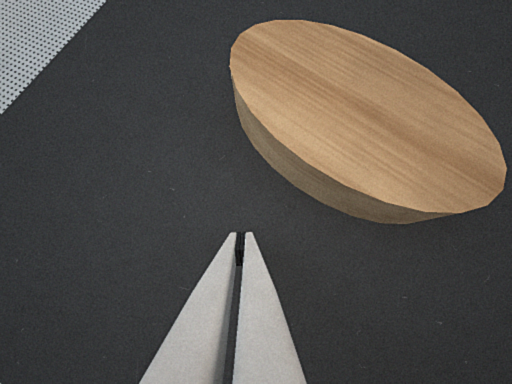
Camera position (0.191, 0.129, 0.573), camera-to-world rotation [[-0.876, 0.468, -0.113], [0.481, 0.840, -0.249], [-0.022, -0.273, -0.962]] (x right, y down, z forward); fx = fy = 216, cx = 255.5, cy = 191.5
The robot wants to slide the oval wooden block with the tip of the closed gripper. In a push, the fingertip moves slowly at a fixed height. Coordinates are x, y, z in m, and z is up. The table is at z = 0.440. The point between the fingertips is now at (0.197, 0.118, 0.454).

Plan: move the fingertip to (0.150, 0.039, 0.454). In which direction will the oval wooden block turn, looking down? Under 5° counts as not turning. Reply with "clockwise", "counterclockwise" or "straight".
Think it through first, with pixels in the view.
The push goes from (241, 239) to (248, 96).
In the view, it goes mostly up.
The center of mass is at (341, 122). Projected to the push's height, it's at (339, 126).
The push's line passes left of the center of mass.
Pushing up, left of the center of mass, turns it clockwise.
Answer: clockwise
